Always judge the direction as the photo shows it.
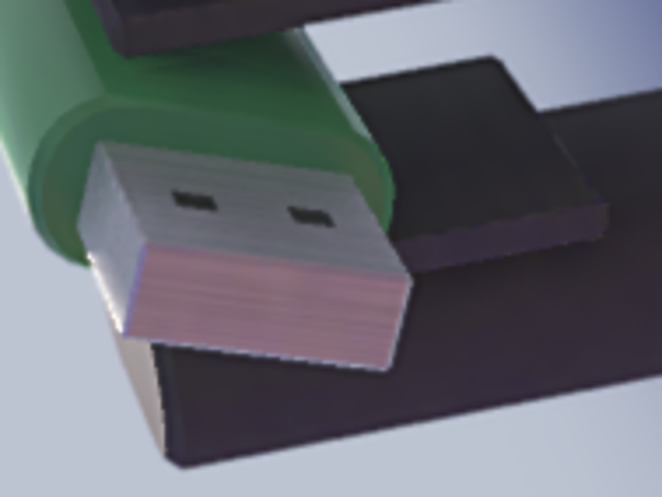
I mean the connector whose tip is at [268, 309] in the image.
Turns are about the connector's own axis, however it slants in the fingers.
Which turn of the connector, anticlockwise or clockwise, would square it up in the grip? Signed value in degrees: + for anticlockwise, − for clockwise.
19
